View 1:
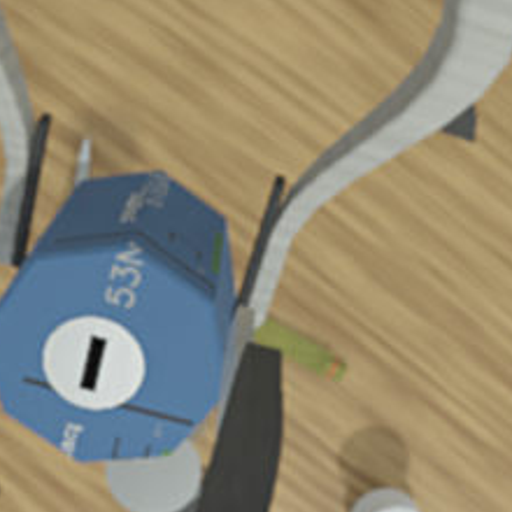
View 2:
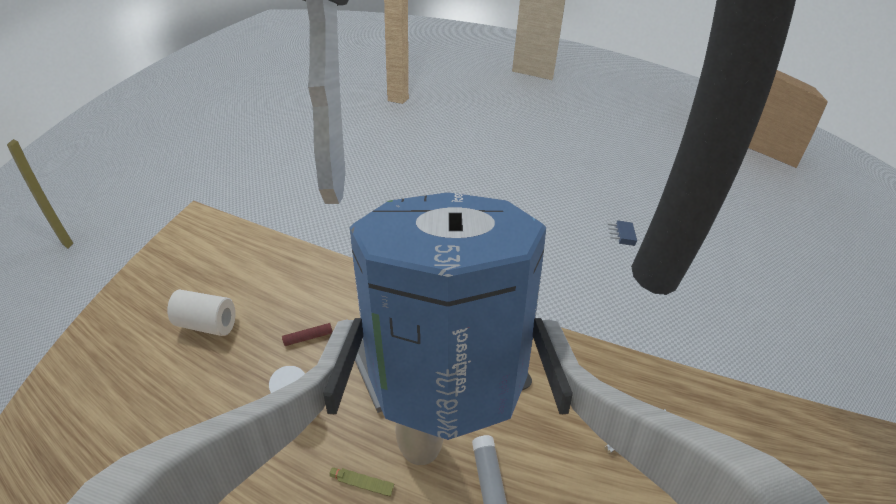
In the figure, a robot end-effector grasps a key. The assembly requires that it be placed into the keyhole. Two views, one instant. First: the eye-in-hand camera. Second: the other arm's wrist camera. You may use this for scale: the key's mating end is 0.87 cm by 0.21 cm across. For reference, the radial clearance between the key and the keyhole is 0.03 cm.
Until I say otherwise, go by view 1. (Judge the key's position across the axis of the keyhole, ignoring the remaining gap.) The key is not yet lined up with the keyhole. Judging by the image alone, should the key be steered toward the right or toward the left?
Toward the left
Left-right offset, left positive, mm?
-18.4 mm
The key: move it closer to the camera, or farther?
Farther
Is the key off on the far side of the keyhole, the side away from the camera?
No
